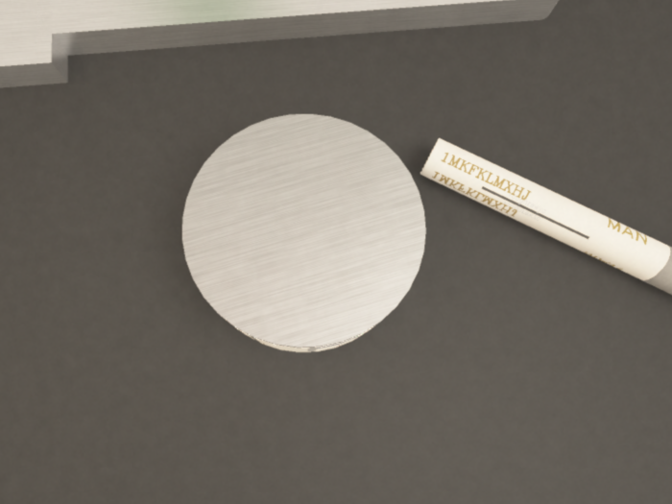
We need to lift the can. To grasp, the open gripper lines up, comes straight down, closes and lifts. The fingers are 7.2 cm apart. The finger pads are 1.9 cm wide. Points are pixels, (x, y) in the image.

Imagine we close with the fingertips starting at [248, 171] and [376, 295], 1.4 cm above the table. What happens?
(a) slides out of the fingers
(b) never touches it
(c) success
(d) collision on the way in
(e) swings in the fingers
d
